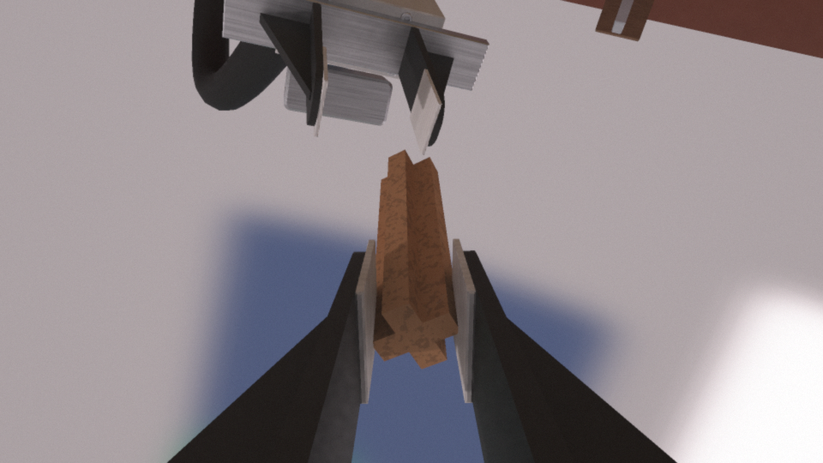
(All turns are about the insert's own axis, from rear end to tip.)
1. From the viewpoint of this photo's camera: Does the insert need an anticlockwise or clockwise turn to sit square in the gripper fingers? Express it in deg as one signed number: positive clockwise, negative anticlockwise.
26

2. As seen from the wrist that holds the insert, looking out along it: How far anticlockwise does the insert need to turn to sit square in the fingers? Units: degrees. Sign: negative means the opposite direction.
-26

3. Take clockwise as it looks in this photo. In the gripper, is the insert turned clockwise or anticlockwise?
anticlockwise

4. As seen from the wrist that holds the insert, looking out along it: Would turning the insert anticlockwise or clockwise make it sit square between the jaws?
clockwise
